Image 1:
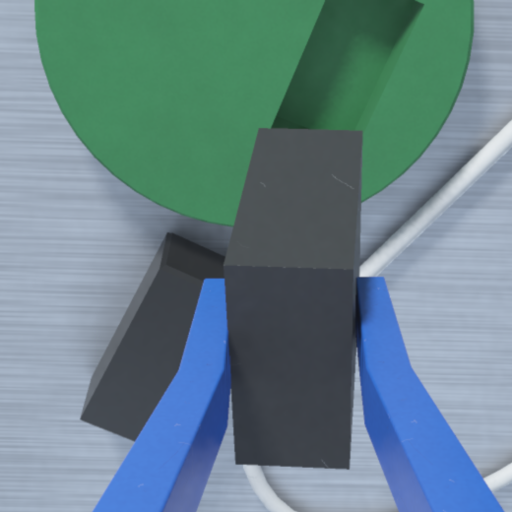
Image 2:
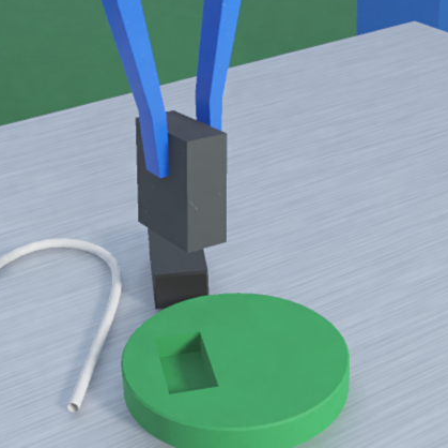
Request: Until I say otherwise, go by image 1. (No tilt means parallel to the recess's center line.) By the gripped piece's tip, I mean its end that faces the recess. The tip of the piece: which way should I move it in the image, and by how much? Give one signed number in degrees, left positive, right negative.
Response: 5°

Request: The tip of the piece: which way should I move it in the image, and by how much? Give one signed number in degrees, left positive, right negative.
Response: 5°

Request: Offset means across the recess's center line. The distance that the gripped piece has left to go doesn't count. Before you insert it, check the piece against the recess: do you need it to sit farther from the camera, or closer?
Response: Closer

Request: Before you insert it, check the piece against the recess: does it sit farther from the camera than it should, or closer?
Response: Farther

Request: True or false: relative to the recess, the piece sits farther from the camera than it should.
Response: True

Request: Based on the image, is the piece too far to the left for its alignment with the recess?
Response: Yes

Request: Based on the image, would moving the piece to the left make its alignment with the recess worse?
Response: Yes

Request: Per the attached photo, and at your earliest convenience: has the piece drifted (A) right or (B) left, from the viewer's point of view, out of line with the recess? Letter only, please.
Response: B

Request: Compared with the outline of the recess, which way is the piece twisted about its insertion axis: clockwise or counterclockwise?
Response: It's twisted counterclockwise.

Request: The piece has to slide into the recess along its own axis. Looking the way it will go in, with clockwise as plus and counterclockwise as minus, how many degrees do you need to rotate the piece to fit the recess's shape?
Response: +23°

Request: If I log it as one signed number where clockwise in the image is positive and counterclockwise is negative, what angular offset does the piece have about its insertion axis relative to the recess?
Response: -23°

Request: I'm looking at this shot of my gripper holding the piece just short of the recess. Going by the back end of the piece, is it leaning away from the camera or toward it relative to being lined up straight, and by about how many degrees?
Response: Away from the camera, 3°

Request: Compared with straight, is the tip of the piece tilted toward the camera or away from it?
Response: The tip is tilted 3° toward the camera.

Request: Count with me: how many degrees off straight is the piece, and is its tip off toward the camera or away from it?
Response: 3 degrees, toward the camera.
